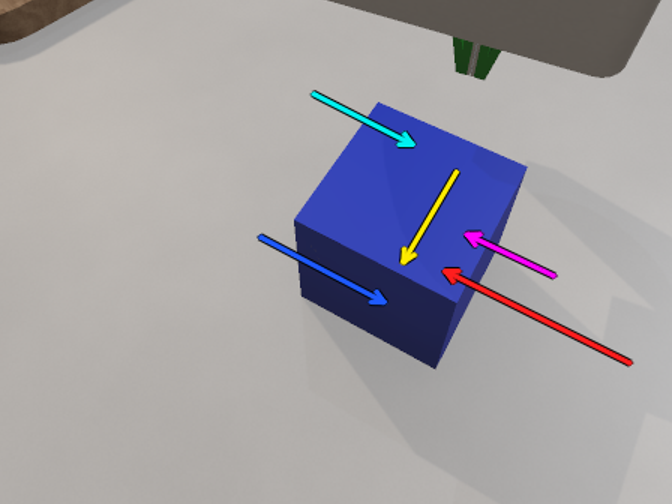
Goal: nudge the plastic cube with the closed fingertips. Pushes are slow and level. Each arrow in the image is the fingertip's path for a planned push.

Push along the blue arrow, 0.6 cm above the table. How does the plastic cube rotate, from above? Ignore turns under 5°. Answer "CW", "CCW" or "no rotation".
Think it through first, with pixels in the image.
The push goes from (260, 237) to (384, 302).
In the image, it goes mostly right.
The center of mass is at (406, 235). Projected to the push's height, it's at (402, 263).
The push's line passes below the center of mass.
Pushing right, below the center of mass, turns it counterclockwise.
Answer: CCW
